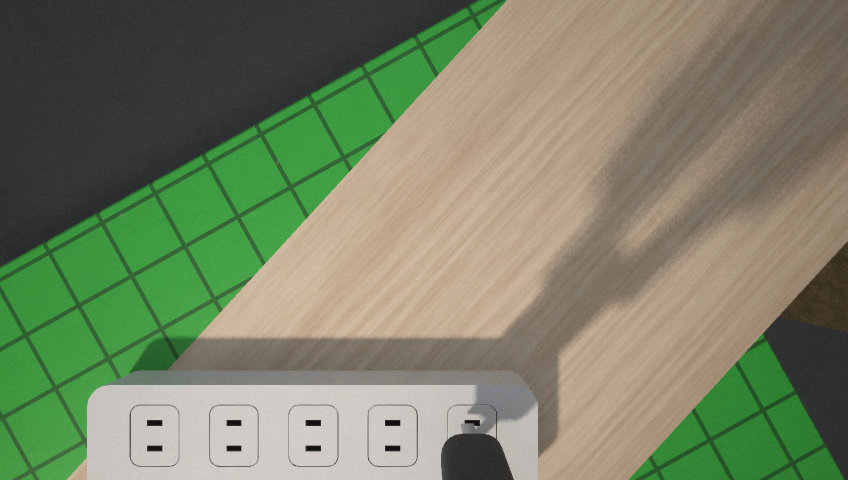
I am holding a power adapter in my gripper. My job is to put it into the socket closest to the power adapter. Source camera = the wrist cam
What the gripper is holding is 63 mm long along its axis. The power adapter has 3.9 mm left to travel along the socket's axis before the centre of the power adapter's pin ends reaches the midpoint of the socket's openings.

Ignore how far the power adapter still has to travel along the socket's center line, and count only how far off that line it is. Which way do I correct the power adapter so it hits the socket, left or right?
right
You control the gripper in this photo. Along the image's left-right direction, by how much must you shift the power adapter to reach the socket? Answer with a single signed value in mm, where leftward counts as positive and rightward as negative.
-2.5 mm
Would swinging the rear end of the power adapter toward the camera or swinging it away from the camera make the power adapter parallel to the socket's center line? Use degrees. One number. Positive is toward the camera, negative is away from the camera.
1
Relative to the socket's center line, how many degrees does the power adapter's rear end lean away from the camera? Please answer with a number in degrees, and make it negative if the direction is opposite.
1
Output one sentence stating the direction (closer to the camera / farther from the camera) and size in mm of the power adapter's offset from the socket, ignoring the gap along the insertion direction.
The power adapter is 1.9 mm closer to the camera.
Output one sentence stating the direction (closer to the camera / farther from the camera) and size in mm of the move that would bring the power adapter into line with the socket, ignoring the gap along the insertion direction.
Move it 1.9 mm farther from the camera.
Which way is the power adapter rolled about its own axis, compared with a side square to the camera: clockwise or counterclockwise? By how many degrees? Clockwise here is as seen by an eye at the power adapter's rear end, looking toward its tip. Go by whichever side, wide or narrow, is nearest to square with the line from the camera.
Clockwise, 12 deg
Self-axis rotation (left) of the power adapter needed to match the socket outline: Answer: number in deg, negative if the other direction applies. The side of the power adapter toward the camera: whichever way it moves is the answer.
0
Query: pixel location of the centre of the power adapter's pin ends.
[467, 437]
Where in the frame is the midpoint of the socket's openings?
[472, 435]
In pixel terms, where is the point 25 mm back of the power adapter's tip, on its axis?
[474, 472]
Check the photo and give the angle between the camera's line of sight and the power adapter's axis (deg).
31 deg
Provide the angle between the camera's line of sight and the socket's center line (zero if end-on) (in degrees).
30 deg
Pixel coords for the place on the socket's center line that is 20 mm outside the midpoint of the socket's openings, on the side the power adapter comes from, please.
[478, 460]
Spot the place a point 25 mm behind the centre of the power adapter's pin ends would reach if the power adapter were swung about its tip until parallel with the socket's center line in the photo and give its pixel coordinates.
[474, 470]
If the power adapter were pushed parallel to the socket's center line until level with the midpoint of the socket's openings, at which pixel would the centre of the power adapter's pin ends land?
[466, 433]
